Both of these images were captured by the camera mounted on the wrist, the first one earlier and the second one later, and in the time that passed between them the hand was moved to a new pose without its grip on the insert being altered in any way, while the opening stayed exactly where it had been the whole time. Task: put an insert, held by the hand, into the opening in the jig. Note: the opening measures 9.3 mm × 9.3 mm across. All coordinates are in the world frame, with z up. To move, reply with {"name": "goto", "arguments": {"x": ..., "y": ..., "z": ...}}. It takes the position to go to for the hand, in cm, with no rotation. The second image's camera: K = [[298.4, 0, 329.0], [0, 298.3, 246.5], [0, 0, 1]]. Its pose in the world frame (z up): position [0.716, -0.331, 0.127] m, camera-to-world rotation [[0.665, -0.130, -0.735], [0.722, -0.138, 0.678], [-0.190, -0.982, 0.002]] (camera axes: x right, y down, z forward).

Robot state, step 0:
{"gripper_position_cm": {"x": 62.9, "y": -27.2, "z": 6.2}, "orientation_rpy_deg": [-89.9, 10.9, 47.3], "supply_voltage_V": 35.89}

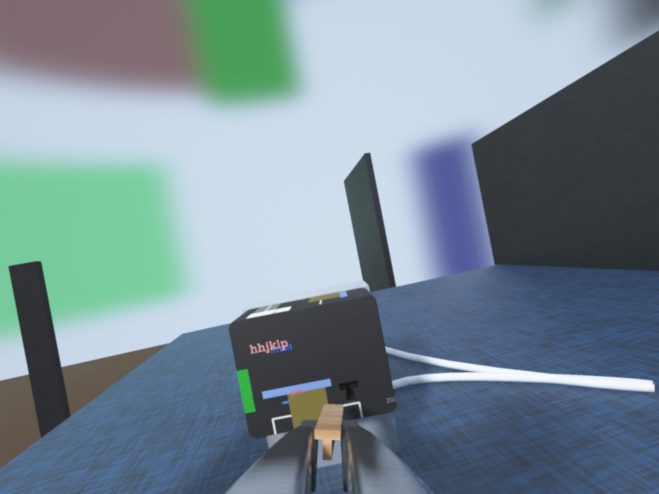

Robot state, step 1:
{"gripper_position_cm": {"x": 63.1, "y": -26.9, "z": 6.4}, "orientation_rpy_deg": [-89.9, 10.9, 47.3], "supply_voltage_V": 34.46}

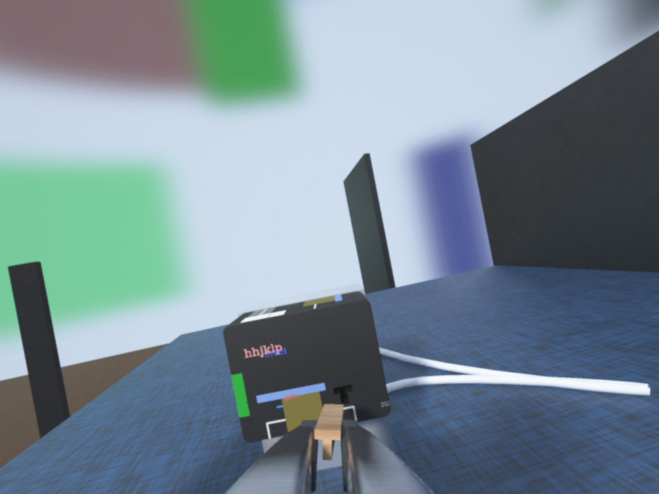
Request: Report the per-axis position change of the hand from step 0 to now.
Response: {"x": 0.2, "y": 0.3, "z": 0.2}
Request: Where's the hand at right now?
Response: {"x": 63.1, "y": -26.9, "z": 6.4}
